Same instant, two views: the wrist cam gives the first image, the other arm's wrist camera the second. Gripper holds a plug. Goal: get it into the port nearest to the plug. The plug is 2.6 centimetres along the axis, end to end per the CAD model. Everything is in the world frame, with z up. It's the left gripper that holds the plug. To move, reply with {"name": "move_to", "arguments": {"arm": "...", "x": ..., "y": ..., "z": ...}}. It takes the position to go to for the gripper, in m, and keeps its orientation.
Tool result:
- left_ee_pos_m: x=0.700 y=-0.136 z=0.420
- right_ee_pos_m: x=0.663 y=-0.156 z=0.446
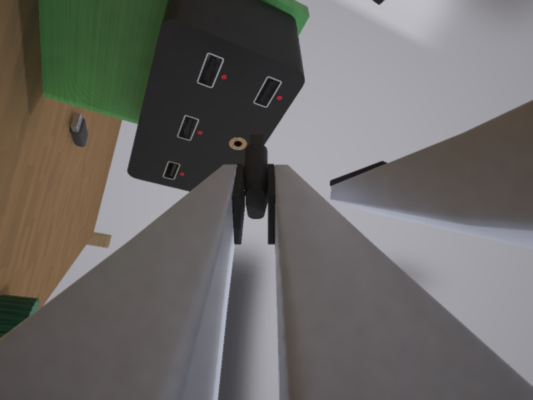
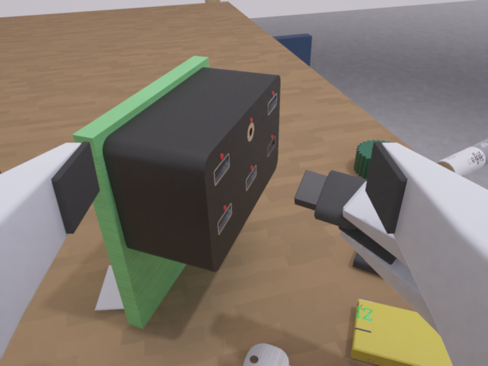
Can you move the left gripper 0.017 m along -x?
{"name": "move_to", "arguments": {"arm": "left", "x": 0.683, "y": -0.136, "z": 0.420}}
